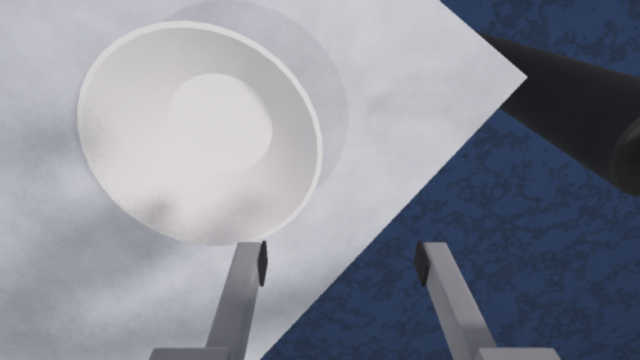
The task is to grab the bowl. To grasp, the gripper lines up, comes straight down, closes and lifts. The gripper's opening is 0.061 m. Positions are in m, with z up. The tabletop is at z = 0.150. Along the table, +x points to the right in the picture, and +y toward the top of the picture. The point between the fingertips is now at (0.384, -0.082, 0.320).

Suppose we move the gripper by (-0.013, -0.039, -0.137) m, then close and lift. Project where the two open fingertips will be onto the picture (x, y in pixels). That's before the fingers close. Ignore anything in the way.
(276, 178) and (352, 178)

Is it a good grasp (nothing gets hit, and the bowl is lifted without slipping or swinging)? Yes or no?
No
